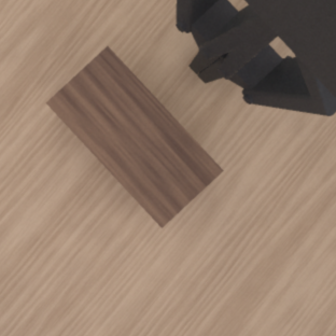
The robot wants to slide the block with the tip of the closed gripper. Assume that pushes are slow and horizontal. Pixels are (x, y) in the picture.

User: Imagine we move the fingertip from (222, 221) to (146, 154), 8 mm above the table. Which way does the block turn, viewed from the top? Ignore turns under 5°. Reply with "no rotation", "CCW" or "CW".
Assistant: no rotation
